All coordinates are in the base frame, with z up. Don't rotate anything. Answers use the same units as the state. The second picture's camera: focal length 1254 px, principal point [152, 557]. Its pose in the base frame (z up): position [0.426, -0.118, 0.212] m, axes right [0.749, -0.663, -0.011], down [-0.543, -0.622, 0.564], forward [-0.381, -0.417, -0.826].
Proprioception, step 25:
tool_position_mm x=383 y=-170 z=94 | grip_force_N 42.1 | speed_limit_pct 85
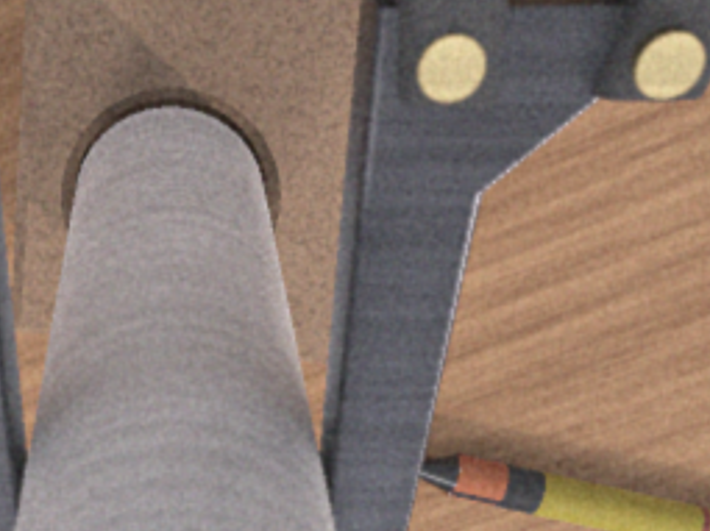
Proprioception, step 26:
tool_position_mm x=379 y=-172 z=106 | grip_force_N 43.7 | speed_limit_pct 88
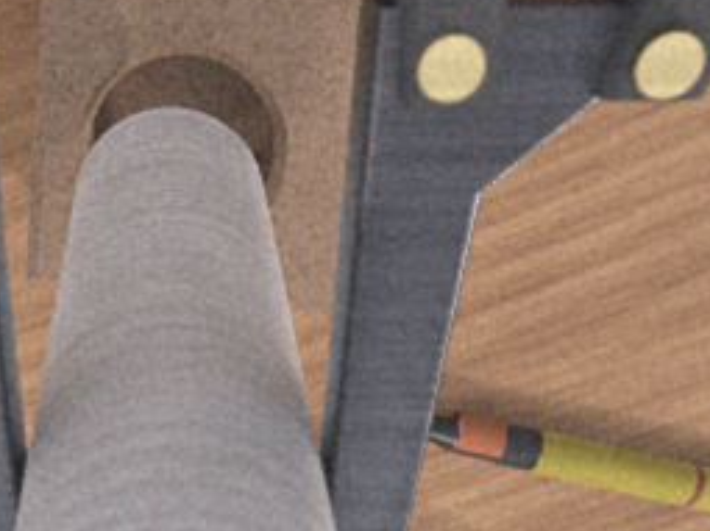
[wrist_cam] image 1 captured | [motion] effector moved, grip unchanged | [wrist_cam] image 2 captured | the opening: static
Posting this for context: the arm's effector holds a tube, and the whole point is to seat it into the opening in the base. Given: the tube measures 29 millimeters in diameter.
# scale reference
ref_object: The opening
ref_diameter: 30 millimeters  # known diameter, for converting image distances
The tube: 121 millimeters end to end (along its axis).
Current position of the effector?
x=379 y=-172 z=106
